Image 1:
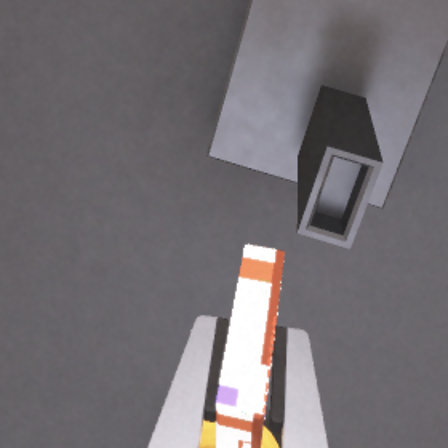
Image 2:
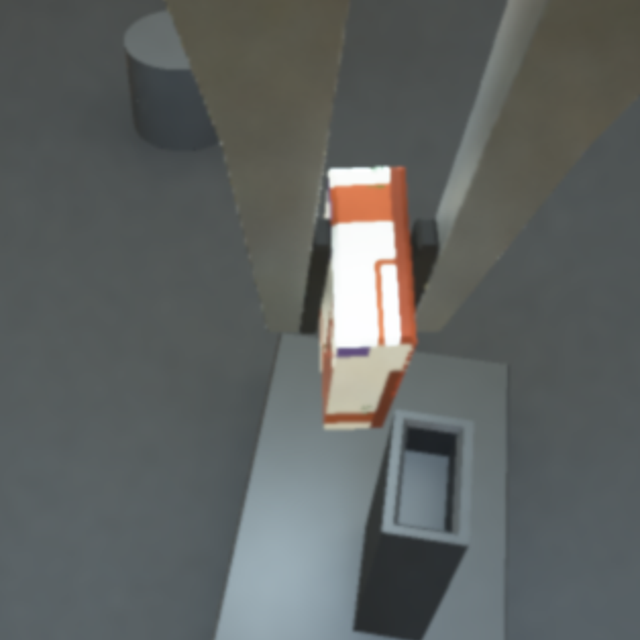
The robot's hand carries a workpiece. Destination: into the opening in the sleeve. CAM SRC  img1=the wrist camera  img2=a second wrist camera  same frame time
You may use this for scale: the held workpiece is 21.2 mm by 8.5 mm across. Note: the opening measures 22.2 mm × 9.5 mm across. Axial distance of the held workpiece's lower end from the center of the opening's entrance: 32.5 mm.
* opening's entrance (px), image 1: (339, 198)
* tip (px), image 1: (262, 273)
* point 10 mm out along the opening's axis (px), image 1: (341, 220)
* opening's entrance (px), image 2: (429, 473)
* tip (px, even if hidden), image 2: (349, 361)
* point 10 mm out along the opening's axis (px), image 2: (441, 441)
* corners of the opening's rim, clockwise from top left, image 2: (408, 422), (458, 430), (453, 529), (399, 520)
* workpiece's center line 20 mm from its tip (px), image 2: (361, 303)
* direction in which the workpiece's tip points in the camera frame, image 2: [0.05, 0.21, 0.98]
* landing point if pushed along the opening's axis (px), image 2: (329, 481)
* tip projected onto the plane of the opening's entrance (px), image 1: (269, 195)

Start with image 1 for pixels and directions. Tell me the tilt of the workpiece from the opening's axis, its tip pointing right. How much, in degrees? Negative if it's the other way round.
5.5

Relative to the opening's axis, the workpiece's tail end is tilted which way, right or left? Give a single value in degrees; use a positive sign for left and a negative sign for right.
5.5

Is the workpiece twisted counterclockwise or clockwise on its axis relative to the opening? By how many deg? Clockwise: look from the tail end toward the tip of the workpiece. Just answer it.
11.0 degrees counterclockwise

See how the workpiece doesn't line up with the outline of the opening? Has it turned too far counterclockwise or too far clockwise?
counterclockwise

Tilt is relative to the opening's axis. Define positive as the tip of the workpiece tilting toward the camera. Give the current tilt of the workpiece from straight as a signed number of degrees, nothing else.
20.3

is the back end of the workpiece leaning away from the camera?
yes

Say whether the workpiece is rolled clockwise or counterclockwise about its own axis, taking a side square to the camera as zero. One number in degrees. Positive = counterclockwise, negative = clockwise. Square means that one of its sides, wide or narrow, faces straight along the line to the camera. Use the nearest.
2.2
